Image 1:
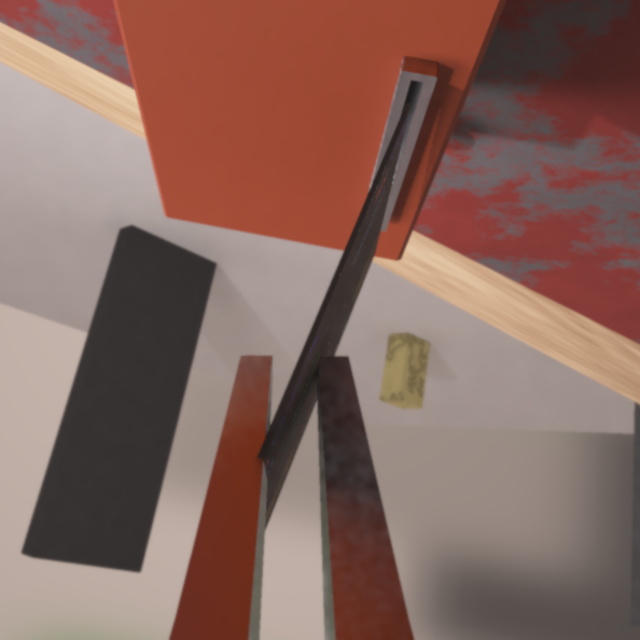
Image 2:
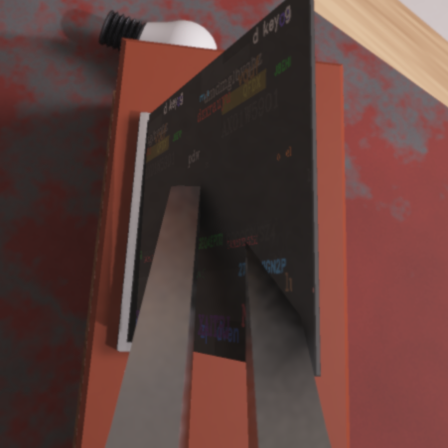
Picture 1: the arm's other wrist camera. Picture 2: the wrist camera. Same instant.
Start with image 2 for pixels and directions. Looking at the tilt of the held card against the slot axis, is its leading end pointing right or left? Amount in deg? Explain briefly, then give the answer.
Leading end at (144, 221)
50 mm back along its center line: (218, 194)
If it were straight, that would be at (165, 177)
The difference has a component of 53.9 px right
At about 5.52 px/mm, that's 53.9 / 5.52 = 9.8 mm
Its tail end leans asin(9.8 / 50) = 11° that way, so its leading end points left
=> Left, 11°

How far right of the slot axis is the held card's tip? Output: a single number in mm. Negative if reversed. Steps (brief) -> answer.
Leading end at (144, 221), slot at (142, 224)
Gap along the axis ≈ 5.8 mm
Pushed straight in, it lands at (142, 224)
Its miss has a component of 0.0 px right
Scale that way ≈ 3.98 px/mm
Offset = 0.0 / 3.98 = 0.0 mm
=> 0.0

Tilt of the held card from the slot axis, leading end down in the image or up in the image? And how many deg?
Up, 3°

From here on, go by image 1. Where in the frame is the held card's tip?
(388, 188)

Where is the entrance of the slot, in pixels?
(392, 164)

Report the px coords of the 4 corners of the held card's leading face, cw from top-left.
(405, 107), (410, 109), (376, 249), (372, 248)

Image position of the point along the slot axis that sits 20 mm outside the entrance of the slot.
(379, 250)

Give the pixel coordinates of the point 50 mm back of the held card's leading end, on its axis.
(297, 414)

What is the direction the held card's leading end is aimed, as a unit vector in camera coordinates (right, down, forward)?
[0.37, -0.80, 0.48]

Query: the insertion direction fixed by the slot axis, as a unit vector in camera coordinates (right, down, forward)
[0.18, -0.87, 0.46]

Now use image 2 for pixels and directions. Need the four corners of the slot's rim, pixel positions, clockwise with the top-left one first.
(147, 120), (156, 121), (136, 342), (126, 342)

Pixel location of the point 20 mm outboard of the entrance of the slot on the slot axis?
(148, 211)

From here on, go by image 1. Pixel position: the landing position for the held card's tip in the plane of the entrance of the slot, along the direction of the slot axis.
(392, 164)

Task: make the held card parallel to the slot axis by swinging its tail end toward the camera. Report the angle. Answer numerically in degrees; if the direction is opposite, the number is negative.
-3

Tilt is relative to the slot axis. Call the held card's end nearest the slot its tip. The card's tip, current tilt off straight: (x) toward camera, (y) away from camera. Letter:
y
